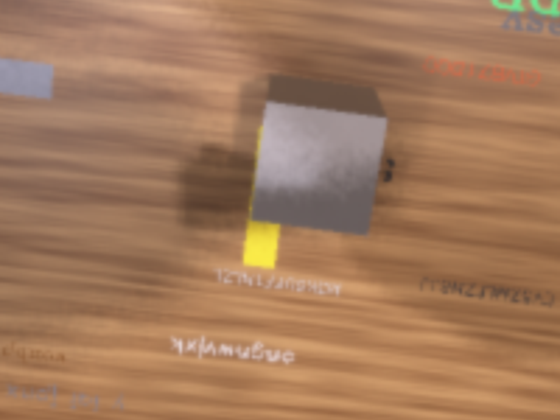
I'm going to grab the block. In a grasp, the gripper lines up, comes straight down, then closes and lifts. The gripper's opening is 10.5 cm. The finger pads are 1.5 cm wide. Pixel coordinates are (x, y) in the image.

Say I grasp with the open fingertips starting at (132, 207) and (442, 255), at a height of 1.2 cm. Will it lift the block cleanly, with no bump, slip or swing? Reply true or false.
false
